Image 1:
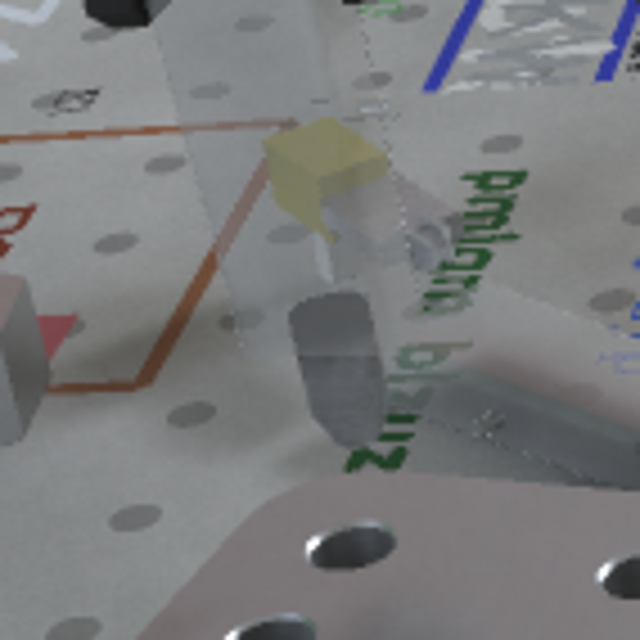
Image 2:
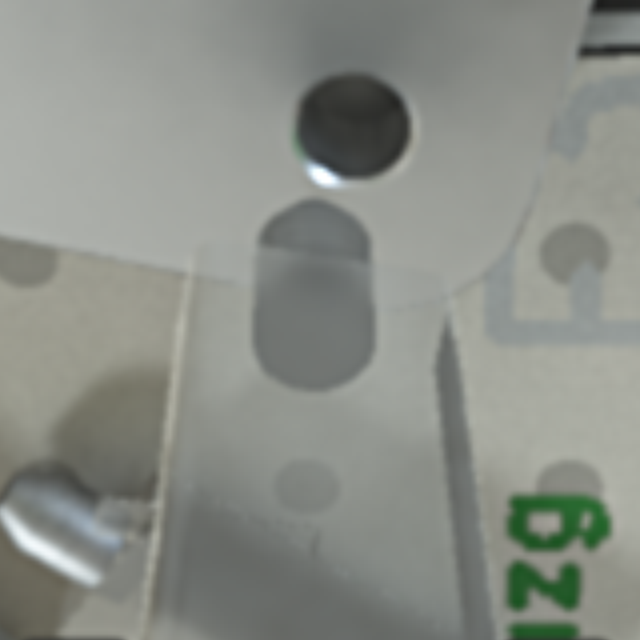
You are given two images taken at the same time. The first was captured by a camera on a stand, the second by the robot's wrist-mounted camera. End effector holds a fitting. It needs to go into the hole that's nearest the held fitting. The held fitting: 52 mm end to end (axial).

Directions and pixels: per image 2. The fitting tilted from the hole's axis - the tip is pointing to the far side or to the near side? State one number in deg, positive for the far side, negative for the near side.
-4
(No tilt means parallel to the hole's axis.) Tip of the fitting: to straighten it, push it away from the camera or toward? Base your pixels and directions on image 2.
Away
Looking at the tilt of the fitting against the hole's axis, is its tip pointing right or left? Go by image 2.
left
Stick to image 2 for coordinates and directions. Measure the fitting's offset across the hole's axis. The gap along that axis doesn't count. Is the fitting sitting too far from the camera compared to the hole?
Yes
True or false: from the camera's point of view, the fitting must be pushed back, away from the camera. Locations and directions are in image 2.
False
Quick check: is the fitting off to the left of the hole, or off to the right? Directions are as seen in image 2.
It's off to the left.
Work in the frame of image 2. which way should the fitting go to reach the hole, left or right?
right
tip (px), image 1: (359, 437)
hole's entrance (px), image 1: (351, 545)
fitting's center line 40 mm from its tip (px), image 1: (262, 40)
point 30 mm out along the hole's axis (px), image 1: (291, 267)
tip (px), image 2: (313, 225)
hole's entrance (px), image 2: (353, 130)
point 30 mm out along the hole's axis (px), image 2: (331, 346)
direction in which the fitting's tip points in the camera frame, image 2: [0.01, -0.56, 0.83]
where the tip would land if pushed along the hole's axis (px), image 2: (322, 157)
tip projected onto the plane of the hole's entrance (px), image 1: (379, 533)
